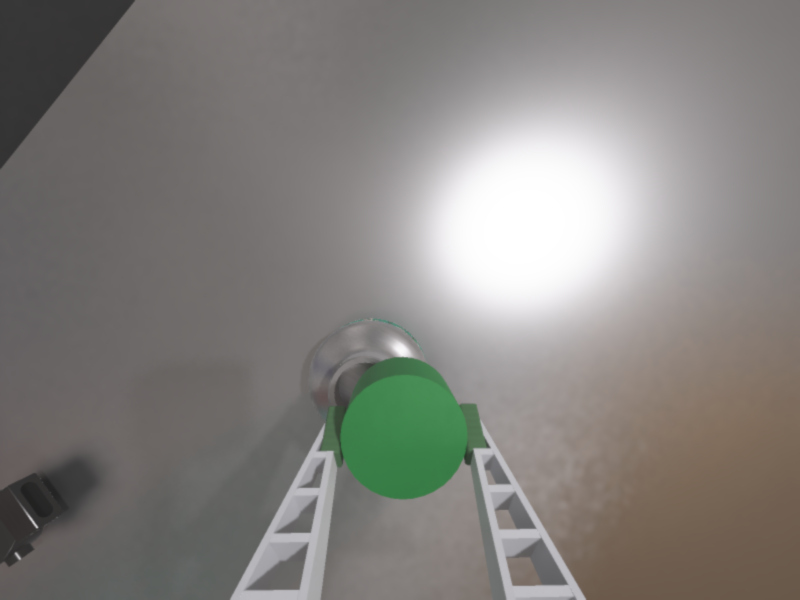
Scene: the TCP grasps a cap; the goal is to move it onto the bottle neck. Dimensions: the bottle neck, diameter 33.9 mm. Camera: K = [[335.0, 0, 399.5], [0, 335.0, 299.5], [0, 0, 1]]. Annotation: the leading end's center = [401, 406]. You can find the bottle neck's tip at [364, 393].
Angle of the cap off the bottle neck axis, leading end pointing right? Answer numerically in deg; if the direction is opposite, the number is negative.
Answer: -2
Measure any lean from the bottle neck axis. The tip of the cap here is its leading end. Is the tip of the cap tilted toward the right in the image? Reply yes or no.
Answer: no
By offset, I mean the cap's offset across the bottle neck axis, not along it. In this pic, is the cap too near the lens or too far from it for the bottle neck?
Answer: Too near
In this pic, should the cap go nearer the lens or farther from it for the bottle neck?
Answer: Farther
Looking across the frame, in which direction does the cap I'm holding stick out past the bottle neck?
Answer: To the right.
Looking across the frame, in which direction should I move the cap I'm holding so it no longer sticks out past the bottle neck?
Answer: To the left.
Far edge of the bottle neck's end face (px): [358, 428]
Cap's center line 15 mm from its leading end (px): [402, 423]
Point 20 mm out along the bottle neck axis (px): [359, 408]
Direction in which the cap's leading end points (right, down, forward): [-0.03, -0.05, 1.00]
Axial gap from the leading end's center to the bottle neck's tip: 22.1 mm
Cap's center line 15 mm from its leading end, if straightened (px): [401, 421]
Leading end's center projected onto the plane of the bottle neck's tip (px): [401, 390]
